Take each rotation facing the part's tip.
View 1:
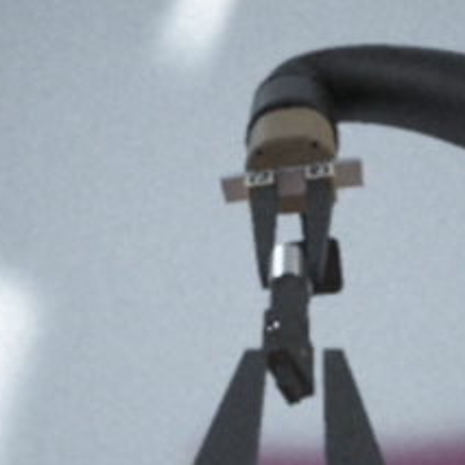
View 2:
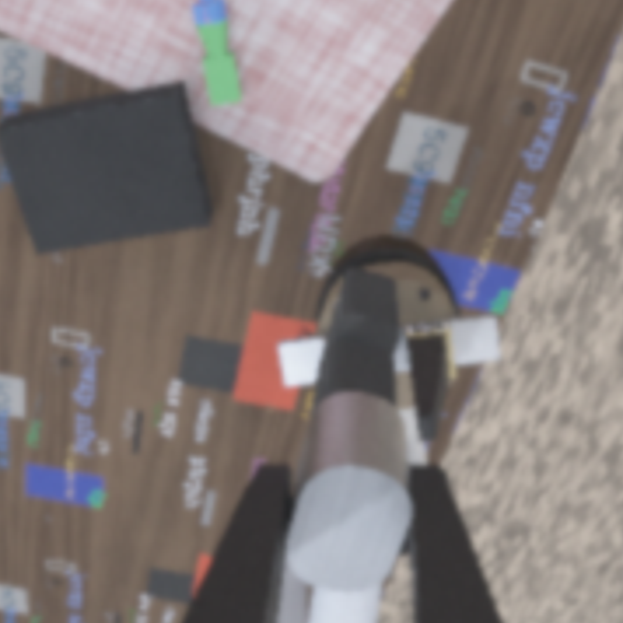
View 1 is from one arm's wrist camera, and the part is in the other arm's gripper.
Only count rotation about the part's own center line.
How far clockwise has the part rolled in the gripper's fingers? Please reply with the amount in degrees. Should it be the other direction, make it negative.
-16
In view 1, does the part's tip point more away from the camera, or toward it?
Toward
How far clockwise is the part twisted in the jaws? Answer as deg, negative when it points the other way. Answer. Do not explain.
-16
